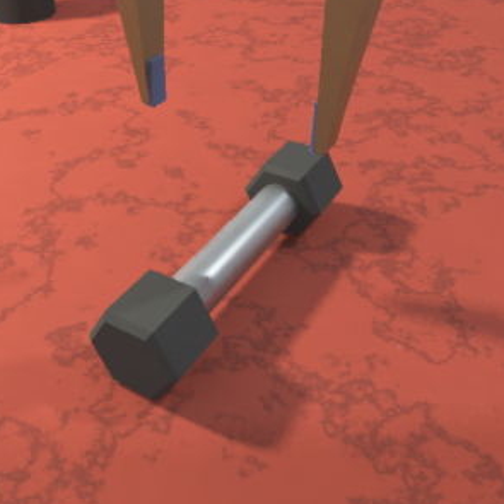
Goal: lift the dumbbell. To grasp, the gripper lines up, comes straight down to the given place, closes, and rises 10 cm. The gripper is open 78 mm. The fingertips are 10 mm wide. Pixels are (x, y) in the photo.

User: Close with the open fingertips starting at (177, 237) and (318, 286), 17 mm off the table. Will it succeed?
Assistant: Yes.
